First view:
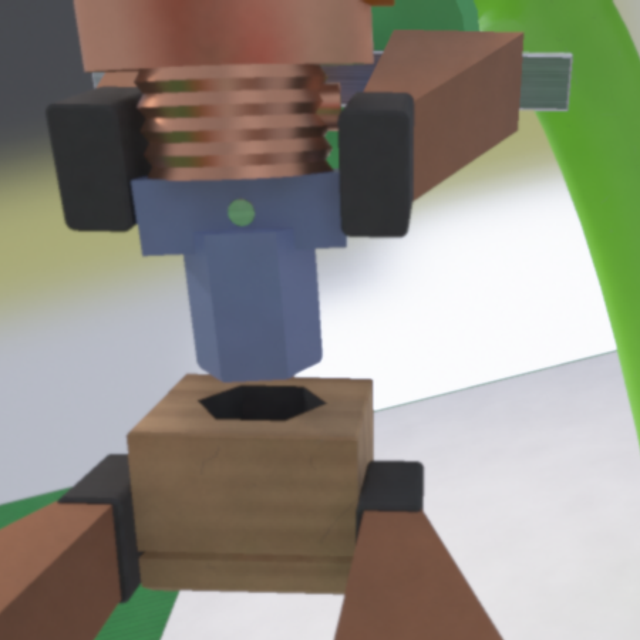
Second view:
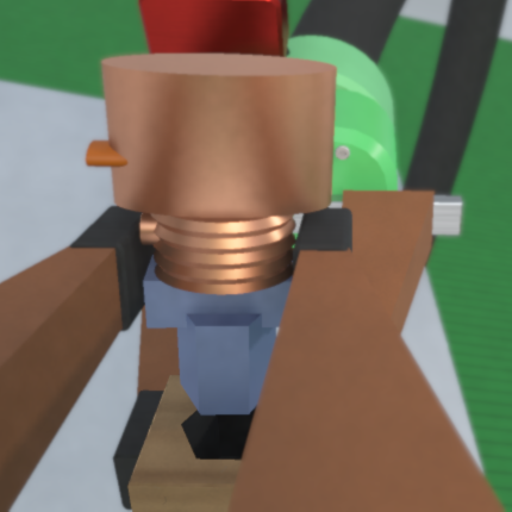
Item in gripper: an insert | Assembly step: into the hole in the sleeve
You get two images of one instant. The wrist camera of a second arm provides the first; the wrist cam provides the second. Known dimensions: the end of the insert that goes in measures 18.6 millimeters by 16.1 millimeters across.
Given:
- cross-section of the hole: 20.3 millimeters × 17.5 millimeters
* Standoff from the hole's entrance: 7 mm
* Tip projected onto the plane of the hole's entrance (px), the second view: (230, 413)

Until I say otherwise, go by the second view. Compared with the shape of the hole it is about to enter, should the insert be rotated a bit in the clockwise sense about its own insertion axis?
Yes

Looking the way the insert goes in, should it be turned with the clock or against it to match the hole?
With it
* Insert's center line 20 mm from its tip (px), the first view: (247, 228)
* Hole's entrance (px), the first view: (262, 401)

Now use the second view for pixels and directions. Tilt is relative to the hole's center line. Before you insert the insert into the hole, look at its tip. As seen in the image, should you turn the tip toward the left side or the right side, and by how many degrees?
The right side, 3 degrees

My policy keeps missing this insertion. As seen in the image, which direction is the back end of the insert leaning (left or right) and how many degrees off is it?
Right, 3 degrees
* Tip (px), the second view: (228, 386)

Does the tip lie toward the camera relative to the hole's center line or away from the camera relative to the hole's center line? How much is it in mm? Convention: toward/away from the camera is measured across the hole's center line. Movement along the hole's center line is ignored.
3 mm away
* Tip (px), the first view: (261, 365)
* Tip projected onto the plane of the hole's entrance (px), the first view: (263, 408)
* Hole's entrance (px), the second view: (231, 425)
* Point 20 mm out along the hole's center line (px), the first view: (256, 272)
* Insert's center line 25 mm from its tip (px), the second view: (225, 278)
